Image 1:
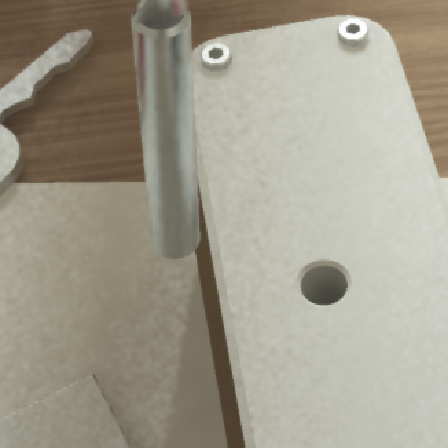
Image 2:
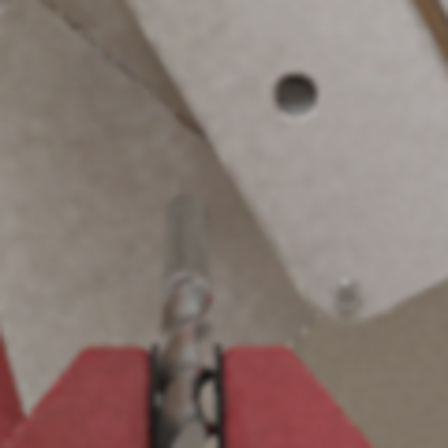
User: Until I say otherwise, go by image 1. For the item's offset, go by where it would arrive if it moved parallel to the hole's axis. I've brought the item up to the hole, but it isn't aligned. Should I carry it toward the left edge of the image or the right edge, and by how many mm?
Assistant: The right edge, 16 mm

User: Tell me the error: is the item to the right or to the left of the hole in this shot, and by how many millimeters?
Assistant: To the left, 16 millimeters

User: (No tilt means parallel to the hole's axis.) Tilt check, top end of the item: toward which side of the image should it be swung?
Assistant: Left

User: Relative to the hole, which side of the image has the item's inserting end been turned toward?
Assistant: Left

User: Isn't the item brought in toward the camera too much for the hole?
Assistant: Yes

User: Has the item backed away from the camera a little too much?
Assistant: No
